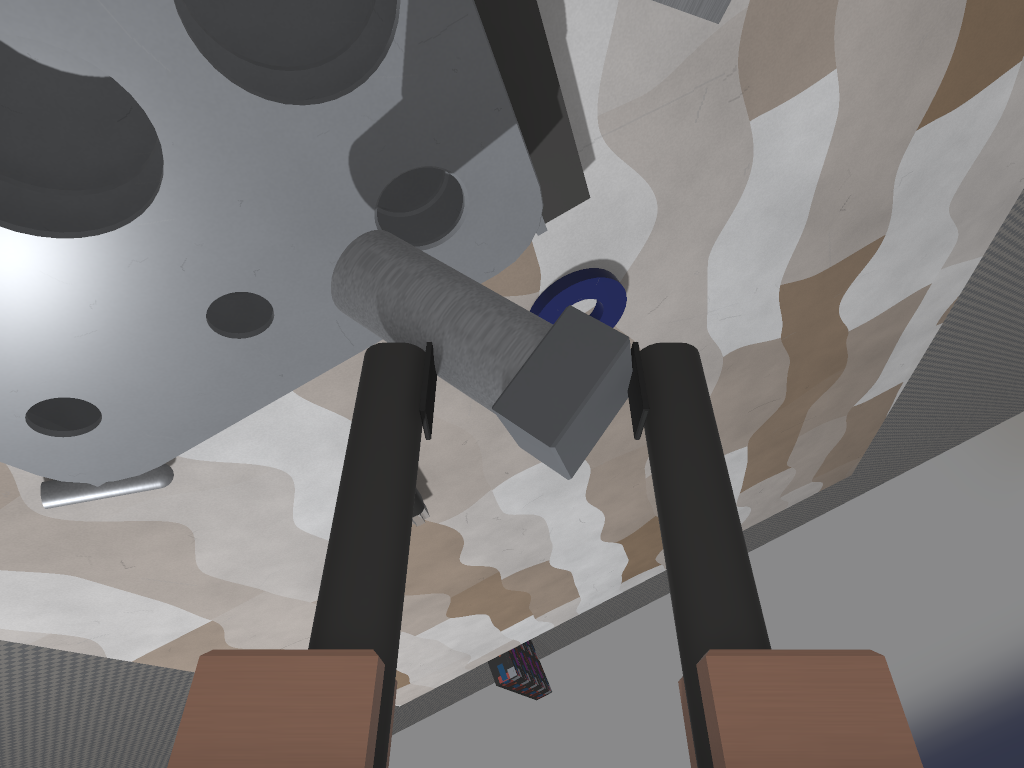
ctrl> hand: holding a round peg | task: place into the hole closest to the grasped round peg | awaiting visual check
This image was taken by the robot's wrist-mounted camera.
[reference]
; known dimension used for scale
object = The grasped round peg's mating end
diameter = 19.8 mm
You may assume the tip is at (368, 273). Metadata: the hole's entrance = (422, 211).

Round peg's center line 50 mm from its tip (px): (557, 389)
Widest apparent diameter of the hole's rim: 91 px
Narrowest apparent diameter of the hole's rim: 75 px
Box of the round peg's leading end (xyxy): [330, 229, 401, 315]
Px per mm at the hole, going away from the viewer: 3.5
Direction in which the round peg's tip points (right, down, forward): [-0.78, -0.49, 0.39]
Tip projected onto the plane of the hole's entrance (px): (350, 227)
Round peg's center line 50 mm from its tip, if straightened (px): (442, 462)
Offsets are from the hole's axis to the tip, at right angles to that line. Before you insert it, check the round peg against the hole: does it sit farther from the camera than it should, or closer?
Closer
